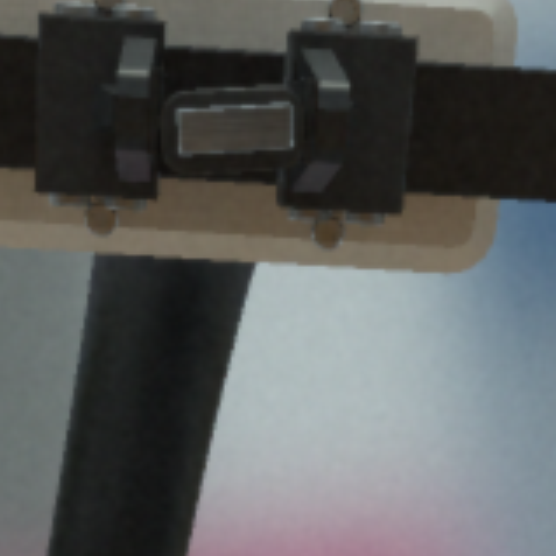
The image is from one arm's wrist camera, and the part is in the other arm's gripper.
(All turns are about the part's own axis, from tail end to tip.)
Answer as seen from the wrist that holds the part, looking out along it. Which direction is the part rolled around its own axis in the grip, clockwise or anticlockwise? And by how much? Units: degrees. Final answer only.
Clockwise, 6.4 degrees
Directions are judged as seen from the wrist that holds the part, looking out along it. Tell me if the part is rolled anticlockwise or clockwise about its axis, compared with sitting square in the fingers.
Clockwise
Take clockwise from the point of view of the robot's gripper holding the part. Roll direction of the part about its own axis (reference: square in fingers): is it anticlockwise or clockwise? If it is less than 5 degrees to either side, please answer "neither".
Clockwise
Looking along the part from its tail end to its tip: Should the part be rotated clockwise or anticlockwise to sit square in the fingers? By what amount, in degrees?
Anticlockwise, 6.4 degrees
